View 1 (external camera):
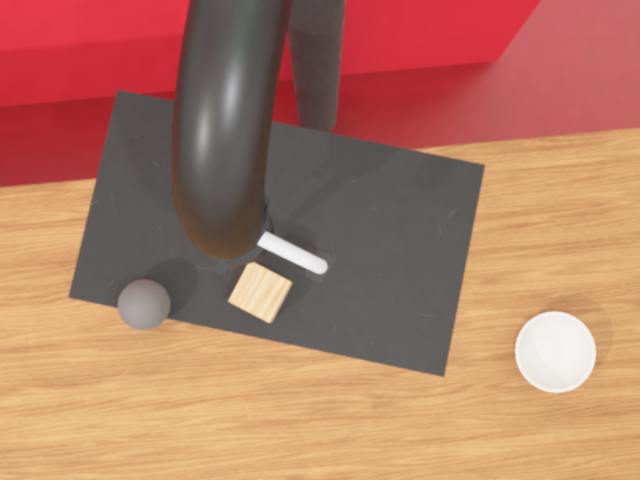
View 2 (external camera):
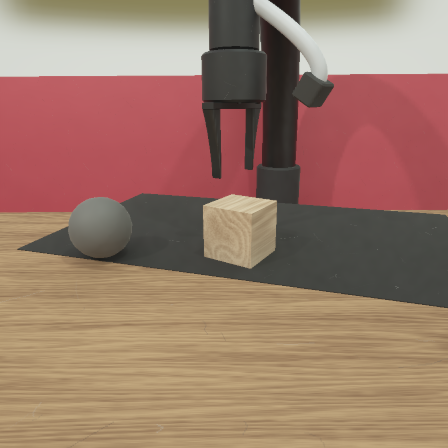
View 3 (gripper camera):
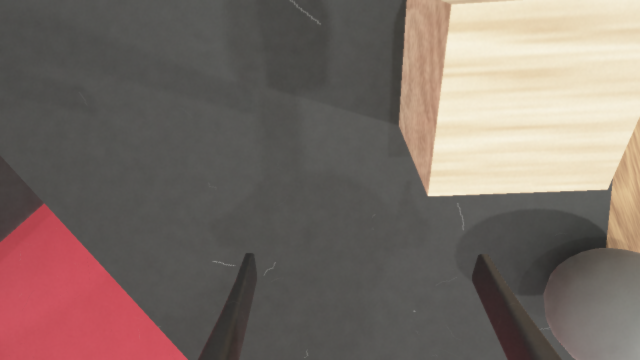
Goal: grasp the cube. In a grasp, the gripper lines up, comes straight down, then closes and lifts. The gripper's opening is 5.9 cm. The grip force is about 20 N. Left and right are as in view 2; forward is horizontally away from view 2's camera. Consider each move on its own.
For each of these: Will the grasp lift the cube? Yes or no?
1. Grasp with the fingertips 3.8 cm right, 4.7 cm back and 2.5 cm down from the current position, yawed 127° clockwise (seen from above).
No
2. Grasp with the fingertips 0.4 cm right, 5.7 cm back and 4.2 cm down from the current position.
Yes
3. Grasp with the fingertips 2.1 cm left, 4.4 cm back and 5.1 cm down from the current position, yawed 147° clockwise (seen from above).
No
